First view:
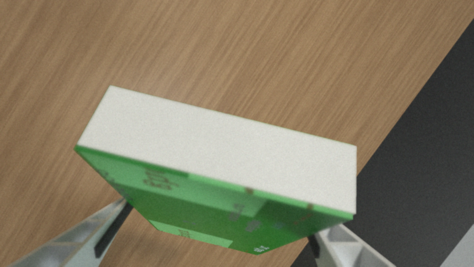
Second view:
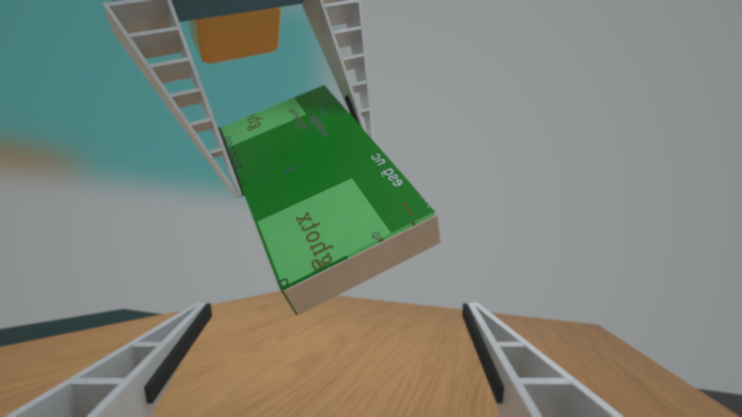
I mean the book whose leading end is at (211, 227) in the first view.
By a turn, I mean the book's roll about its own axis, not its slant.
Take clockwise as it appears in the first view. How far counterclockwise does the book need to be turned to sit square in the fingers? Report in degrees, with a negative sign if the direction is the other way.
13
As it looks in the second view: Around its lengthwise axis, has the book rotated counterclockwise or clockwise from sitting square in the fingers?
Counterclockwise
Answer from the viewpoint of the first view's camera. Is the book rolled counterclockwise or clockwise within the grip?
Clockwise
